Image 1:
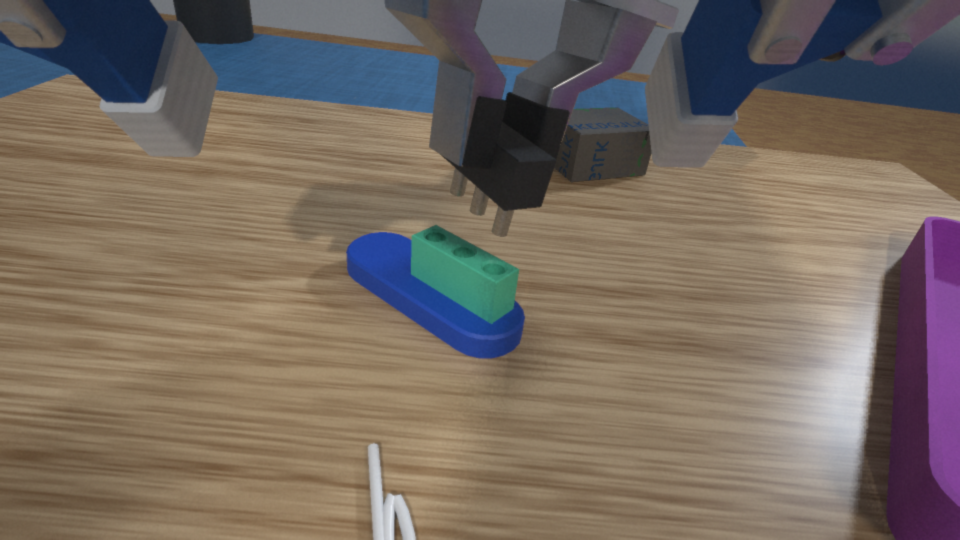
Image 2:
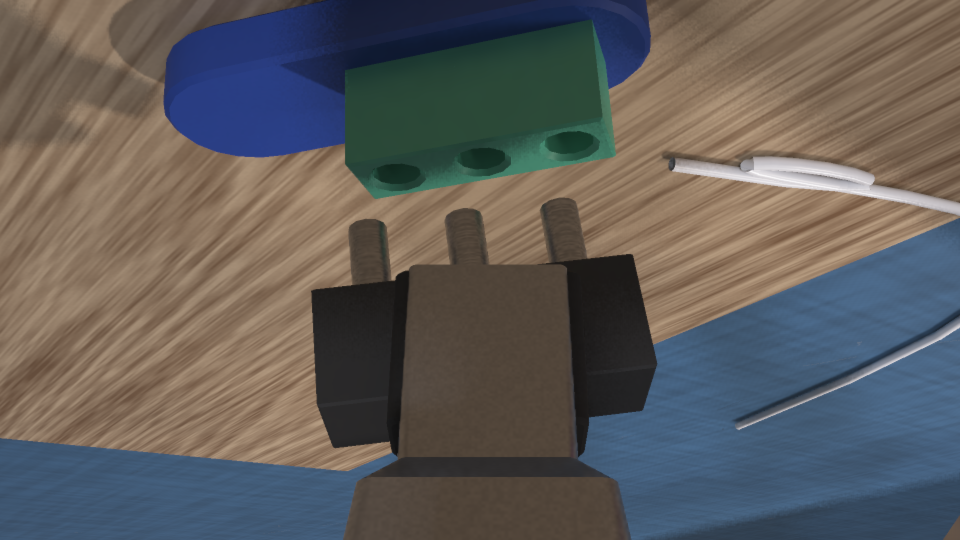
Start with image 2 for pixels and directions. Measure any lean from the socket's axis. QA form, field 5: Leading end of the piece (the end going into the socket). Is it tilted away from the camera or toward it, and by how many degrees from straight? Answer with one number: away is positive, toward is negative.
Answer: 7°

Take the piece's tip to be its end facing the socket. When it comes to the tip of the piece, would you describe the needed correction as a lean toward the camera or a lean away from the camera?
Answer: Toward

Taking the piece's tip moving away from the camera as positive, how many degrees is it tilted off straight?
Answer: 7°

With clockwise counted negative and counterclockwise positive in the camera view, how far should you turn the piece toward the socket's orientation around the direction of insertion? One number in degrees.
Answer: +16°

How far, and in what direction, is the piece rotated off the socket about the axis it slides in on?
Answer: 16 degrees clockwise

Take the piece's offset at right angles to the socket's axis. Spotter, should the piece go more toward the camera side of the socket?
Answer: No

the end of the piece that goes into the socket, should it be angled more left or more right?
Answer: right

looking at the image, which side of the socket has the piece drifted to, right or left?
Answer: left

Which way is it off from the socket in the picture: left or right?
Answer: Left
